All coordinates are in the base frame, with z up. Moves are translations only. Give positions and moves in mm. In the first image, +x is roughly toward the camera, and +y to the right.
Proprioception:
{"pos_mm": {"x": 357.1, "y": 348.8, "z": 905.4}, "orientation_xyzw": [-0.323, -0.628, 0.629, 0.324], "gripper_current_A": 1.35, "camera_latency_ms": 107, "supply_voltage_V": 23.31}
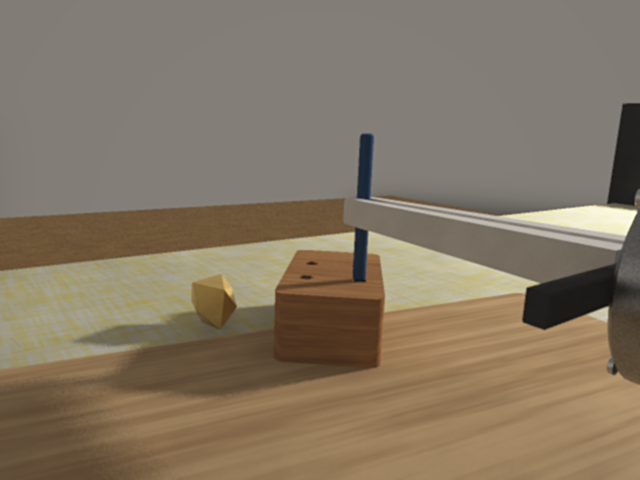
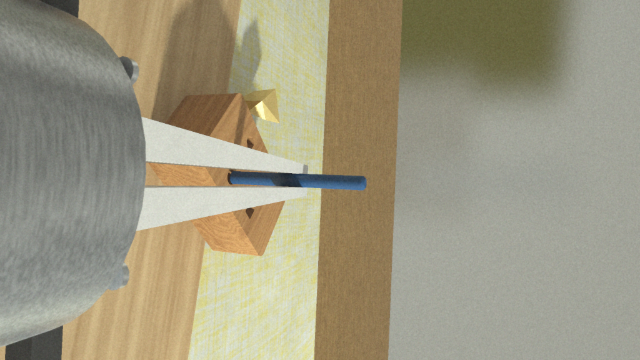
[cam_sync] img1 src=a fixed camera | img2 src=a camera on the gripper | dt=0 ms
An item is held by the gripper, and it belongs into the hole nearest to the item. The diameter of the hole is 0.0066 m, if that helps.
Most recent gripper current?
1.35 A
